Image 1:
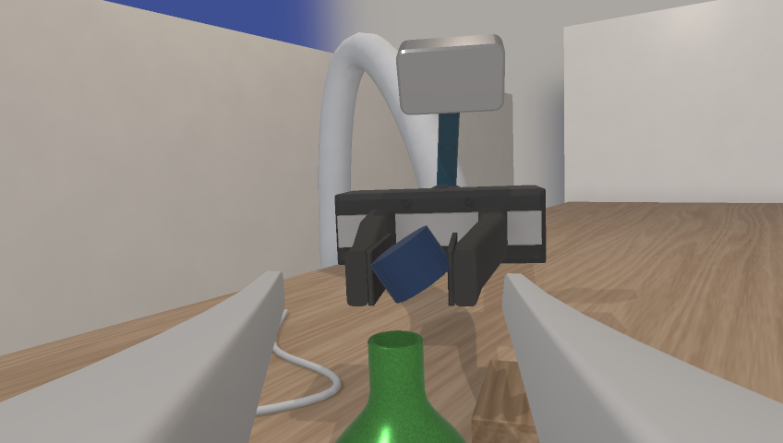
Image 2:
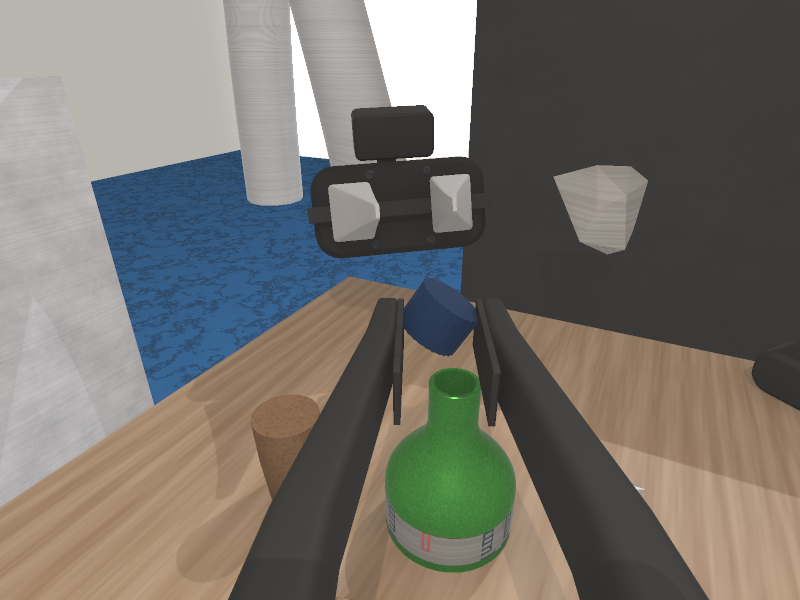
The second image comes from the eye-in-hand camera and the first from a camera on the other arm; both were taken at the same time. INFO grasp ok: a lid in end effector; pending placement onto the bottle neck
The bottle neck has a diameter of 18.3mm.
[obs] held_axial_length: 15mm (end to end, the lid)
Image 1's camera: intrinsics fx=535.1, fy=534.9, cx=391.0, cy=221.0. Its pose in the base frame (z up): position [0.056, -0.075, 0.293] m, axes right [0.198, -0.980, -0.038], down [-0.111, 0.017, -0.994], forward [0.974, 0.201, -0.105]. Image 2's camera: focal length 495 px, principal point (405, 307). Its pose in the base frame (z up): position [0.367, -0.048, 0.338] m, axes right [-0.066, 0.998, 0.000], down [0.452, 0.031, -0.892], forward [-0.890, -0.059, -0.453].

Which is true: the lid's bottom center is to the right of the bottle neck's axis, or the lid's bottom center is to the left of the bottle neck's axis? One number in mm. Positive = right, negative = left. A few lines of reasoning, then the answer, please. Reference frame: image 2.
Bottom at (427, 333), bottle neck at (455, 382)
Gap along the axis ≈ 19.0 mm
Pushed straight on, it lands at (425, 380)
Its miss has a component of 29.3 px left
Scale that way ≈ 2.87 px/mm
Offset = 29.3 / 2.87 = 10.2 mm
Final answer: -10.2

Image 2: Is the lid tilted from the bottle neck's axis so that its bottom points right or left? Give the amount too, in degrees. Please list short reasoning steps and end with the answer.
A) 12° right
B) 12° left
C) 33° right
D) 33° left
Bottom at (427, 333)
10 mm back along its center line: (444, 310)
If it were straight, that would be at (427, 306)
The difference has a component of 16.5 px right
At about 3.08 px/mm, that's 16.5 / 3.08 = 5.4 mm
Its tail end leans asin(5.4 / 10) = 33° that way, so its bottom points left
Final answer: D

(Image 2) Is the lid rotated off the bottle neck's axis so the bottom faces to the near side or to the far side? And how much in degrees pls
near side, 5°
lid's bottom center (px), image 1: (424, 282)
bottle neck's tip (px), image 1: (395, 338)
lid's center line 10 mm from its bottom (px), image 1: (406, 257)
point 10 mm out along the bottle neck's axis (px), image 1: (394, 309)
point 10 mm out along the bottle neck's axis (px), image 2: (456, 357)
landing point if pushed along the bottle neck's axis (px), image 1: (425, 340)
